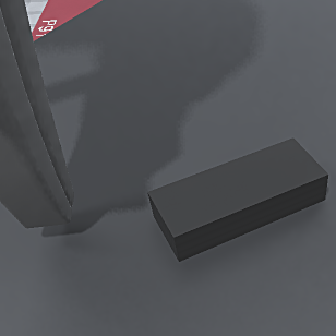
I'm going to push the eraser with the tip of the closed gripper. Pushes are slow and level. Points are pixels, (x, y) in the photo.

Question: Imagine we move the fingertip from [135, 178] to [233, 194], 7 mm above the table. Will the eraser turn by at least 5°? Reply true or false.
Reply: true
